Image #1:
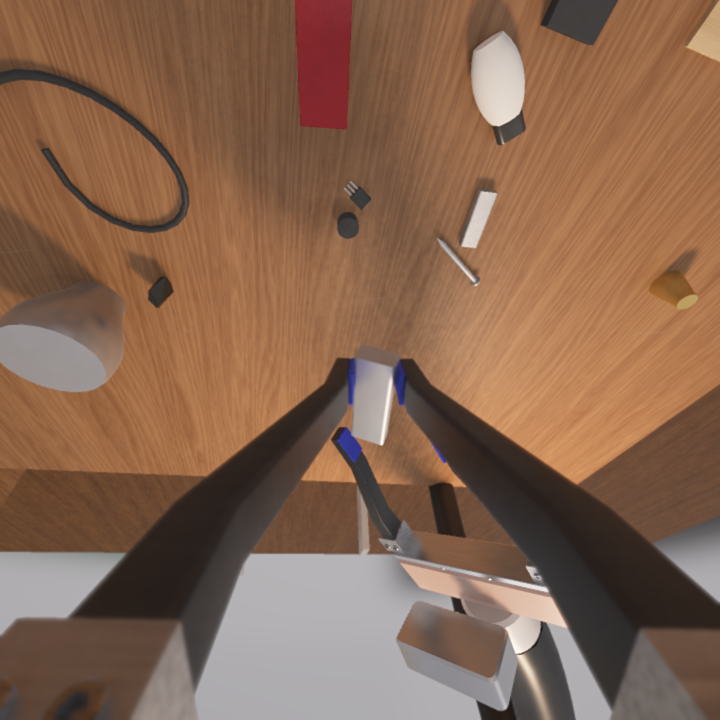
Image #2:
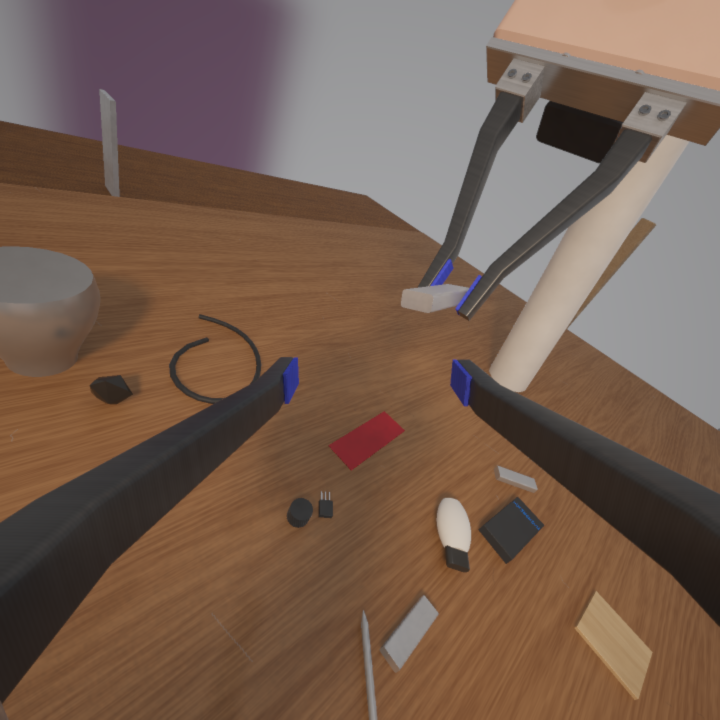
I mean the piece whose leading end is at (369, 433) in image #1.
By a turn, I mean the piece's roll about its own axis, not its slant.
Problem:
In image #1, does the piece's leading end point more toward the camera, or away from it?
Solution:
Away
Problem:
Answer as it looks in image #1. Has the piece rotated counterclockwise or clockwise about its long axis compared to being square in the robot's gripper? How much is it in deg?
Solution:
18° clockwise
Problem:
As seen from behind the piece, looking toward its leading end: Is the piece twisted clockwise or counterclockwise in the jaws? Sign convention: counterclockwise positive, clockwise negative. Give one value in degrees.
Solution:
-18
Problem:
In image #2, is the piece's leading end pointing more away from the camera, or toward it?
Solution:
Toward
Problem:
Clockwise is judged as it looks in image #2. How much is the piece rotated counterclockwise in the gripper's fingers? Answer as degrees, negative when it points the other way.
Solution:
18
